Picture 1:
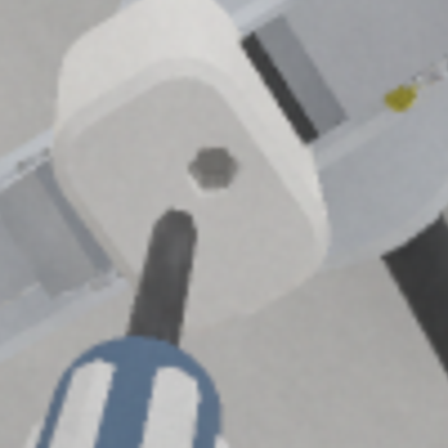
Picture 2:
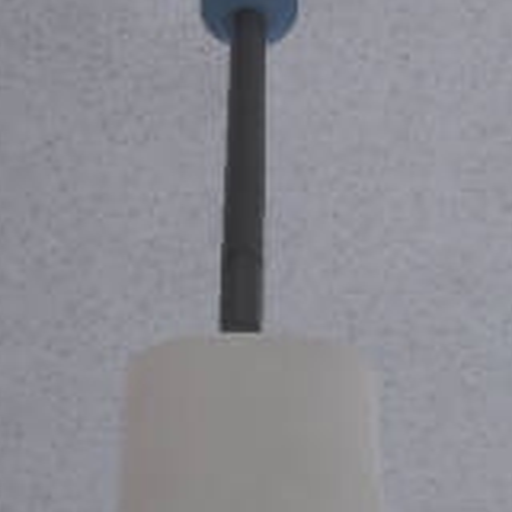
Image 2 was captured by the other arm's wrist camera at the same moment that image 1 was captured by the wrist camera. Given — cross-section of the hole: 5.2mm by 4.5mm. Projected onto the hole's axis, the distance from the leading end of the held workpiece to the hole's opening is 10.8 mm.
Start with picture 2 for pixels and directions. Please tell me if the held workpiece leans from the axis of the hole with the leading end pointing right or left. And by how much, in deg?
Left, 1°
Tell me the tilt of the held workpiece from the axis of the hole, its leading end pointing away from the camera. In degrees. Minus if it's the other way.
-9
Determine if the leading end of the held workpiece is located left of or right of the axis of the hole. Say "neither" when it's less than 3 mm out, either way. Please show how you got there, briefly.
Leading end at (240, 337), hole at (290, 427)
Gap along the axis ≈ 10.8 mm
Pushed straight in, it lands at (240, 430)
Its miss has a component of 49.7 px left
Scale that way ≈ 10.93 px/mm
Offset = 49.7 / 10.93 = 4.5 mm
Final answer: Left
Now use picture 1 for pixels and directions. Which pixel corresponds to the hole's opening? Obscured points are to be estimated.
(213, 170)
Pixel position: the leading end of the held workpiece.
(175, 227)
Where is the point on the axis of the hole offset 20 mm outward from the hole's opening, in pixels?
(221, 243)
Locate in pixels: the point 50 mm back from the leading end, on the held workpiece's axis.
(143, 383)
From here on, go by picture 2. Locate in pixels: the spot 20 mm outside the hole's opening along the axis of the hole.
(286, 260)
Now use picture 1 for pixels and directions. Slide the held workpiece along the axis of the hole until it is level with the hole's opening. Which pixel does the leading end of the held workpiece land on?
(173, 189)
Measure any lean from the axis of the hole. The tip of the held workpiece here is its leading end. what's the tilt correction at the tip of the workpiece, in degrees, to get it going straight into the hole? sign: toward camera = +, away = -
+8°
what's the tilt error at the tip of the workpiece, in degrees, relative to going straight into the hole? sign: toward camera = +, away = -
-8°
